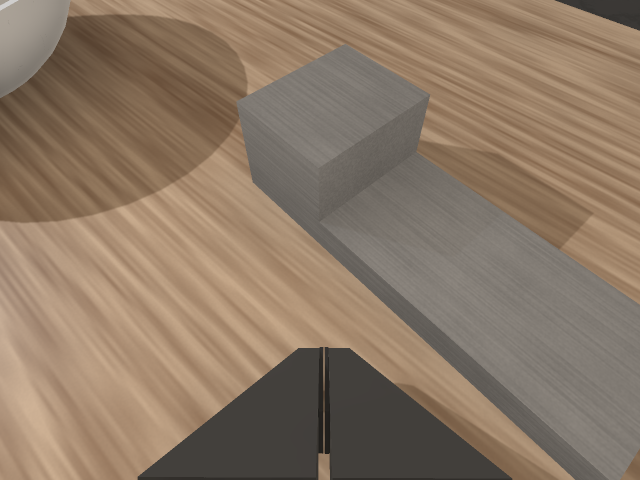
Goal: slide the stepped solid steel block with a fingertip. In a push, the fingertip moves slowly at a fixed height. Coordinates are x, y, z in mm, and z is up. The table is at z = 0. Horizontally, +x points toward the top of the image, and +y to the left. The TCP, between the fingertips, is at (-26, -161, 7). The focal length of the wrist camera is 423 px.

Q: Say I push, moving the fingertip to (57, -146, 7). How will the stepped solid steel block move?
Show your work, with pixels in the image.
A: The push goes from (324, 364) to (282, 154).
In the image, it goes mostly up.
The center of mass is at (398, 205). Projected to the push's height, it's at (396, 217).
The push's line passes left of the center of mass.
Pushing up, left of the center of mass, turns it clockwise.
Answer: It slides, and turns clockwise by about 15° (seen from above).
